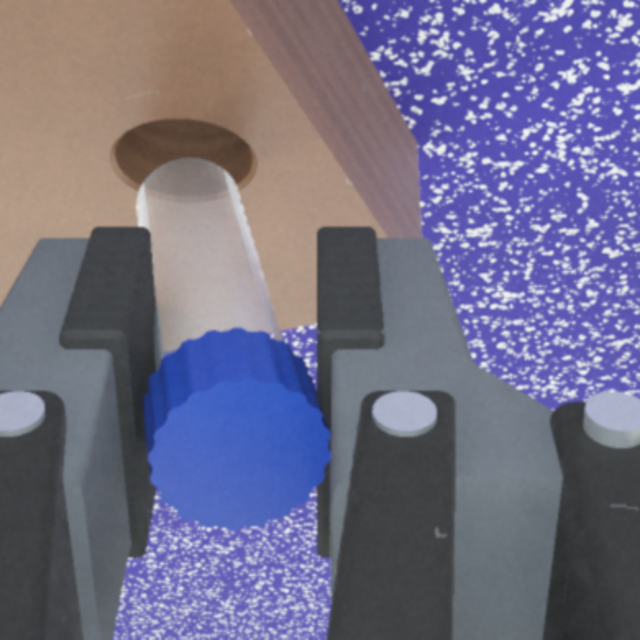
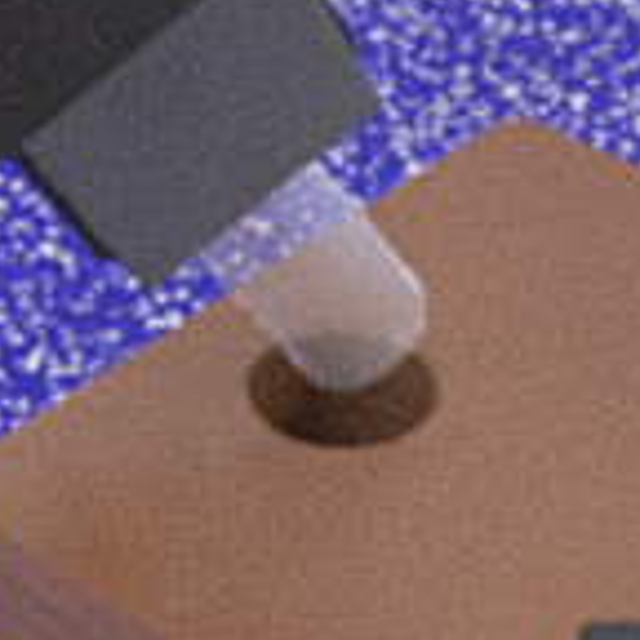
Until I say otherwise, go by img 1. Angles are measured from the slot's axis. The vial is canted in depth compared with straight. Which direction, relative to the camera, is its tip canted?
Away from the camera
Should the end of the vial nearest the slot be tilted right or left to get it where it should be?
right
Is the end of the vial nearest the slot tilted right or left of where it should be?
left
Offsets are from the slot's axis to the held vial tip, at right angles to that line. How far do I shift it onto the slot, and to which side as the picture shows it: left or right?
0.8 mm to the left
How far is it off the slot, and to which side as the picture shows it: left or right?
0.8 mm to the right
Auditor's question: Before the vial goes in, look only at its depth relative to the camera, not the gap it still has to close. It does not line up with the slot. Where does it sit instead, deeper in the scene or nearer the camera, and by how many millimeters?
Deeper in the scene, 2.6 mm
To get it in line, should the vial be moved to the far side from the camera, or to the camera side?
To the camera side, 2.6 mm.
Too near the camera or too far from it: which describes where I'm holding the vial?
Too far from it.
